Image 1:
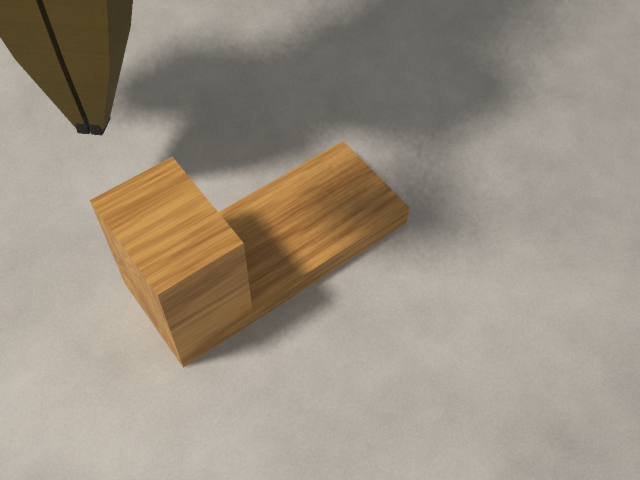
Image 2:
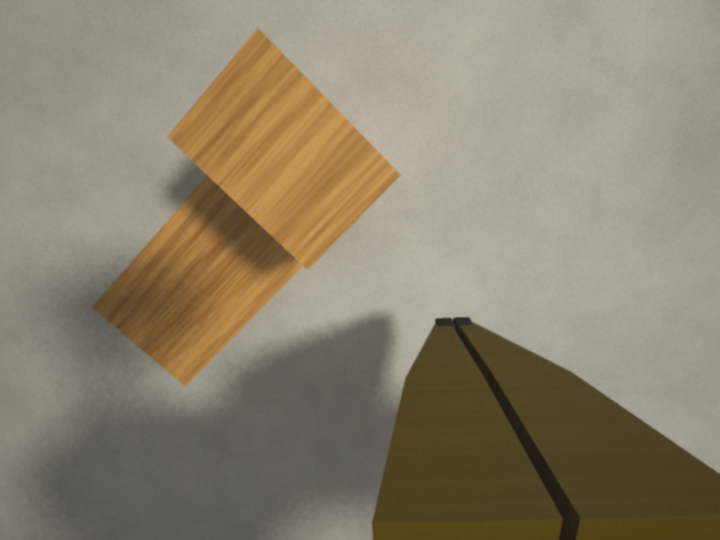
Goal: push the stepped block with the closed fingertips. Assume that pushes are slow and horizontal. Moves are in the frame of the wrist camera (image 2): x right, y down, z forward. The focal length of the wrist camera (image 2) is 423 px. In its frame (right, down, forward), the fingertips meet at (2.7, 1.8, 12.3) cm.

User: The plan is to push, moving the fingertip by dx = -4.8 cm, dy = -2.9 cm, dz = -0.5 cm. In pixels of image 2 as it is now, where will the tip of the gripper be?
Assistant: (284, 230)

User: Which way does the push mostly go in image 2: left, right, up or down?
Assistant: left

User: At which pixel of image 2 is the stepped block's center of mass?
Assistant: (268, 202)

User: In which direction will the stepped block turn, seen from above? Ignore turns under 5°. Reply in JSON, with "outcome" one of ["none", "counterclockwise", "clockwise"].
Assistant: {"outcome": "none"}
